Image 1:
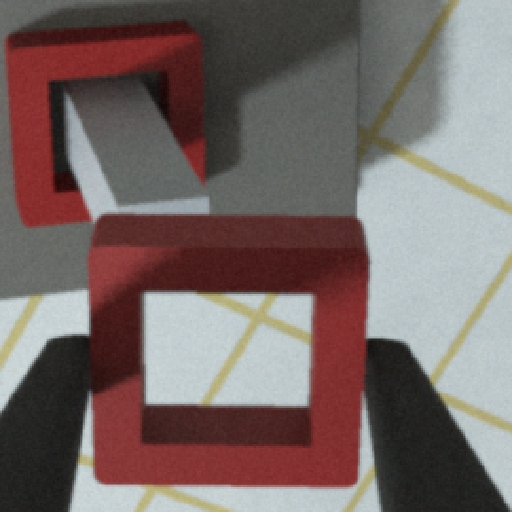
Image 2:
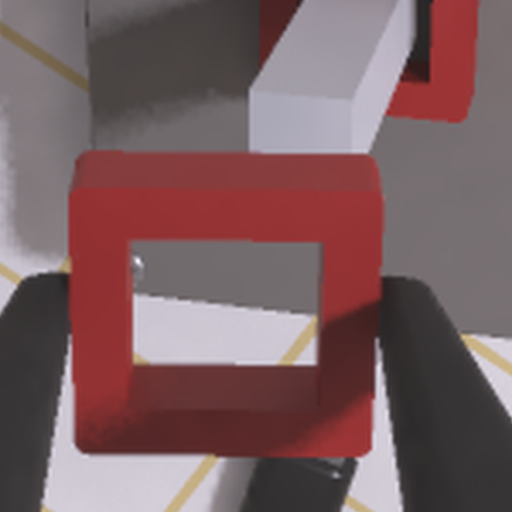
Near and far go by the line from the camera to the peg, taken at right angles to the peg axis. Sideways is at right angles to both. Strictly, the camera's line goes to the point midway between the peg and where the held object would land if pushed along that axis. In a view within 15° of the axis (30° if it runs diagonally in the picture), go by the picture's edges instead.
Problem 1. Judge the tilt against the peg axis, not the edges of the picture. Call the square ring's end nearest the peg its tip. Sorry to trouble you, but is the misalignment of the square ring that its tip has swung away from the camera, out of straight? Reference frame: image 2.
Yes
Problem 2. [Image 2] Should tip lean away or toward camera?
toward
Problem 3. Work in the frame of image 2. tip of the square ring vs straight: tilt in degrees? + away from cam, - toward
+6°
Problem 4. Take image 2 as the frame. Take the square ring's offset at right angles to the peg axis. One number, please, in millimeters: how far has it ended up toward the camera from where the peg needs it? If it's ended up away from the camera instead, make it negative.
-2.5 mm
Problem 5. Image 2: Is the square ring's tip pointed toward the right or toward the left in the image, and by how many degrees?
Toward the left, 12°
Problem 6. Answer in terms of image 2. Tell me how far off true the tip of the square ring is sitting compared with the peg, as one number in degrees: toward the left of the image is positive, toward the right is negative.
12°
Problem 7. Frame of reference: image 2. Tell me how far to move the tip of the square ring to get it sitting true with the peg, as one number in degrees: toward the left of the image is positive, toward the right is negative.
-12°
